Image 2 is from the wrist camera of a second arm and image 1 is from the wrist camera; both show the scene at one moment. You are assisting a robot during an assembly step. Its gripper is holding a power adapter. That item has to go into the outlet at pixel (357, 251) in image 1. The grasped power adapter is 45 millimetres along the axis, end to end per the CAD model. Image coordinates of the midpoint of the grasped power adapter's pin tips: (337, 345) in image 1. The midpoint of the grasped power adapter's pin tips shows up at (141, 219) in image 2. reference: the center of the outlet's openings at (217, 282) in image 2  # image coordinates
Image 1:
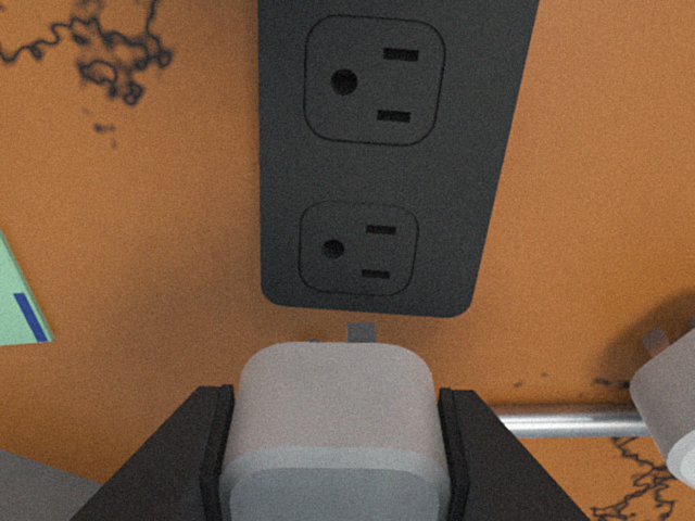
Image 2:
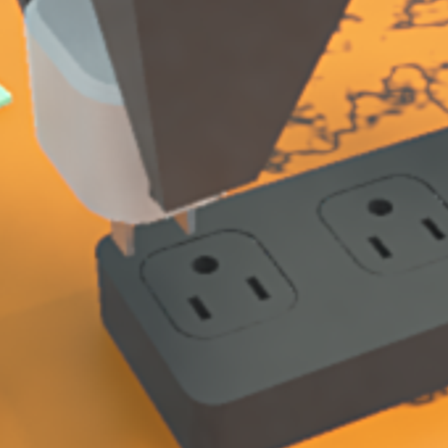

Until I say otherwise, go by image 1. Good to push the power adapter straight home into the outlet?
Not yet. Turn the power adapter 3 degrees clockwise, as seen from its rear end. Move the power adapter 3.7 mm right and 14.0 mm toward the camera. Then slide it straight in.
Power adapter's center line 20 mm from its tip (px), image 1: (336, 410)
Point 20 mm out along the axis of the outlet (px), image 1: (356, 299)
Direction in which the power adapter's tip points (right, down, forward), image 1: [0.00, -0.54, 0.84]
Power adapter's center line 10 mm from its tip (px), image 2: (139, 179)
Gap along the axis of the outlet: 19.1 mm
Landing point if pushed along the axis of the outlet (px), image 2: (145, 294)
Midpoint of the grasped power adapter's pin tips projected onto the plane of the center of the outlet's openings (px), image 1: (340, 297)
